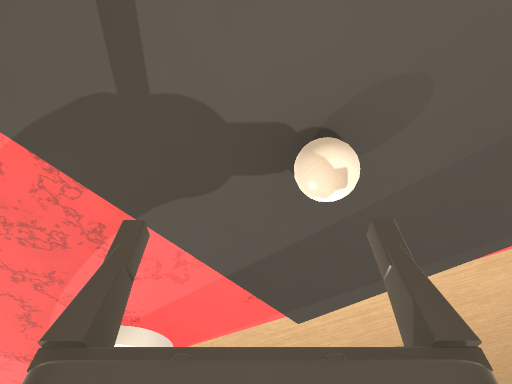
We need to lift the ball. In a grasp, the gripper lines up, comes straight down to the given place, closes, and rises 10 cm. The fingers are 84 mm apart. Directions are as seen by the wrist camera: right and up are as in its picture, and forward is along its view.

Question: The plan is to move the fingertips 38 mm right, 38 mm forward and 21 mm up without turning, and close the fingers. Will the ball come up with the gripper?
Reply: Yes
